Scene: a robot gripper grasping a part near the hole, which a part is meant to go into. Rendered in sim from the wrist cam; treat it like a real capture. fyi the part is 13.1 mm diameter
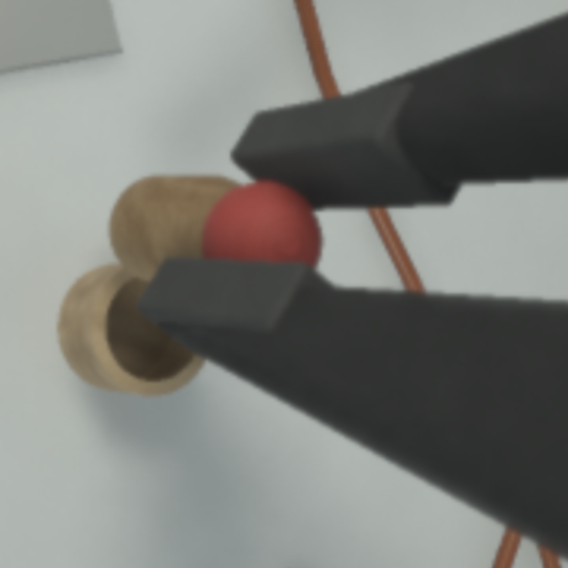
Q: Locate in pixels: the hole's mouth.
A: (154, 327)
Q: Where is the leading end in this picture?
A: (158, 228)
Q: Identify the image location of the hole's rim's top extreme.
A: (149, 273)
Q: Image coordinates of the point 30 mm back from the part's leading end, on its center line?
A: (276, 243)
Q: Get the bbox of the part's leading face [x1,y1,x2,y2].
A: [111, 178, 203, 277]
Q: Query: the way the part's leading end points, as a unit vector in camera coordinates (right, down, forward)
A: [-0.35, -0.05, 0.93]
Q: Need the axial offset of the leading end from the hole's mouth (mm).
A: 6 mm
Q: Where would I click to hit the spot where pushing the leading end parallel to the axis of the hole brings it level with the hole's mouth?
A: (135, 232)
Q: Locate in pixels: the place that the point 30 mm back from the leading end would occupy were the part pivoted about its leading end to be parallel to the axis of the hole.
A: (300, 201)
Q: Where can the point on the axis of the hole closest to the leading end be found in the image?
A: (178, 327)
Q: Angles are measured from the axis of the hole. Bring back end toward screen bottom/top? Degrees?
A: Toward screen top, 7°
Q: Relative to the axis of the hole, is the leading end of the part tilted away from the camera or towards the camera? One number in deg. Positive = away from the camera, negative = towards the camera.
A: 6
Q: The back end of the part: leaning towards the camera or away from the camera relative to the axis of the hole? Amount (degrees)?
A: Towards, 6 degrees
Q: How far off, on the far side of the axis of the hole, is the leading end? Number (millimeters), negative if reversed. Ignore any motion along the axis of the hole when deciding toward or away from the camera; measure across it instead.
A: -2
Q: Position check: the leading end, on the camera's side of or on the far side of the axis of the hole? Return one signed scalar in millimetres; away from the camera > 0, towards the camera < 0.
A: -2
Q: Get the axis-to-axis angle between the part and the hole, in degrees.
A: 9 degrees
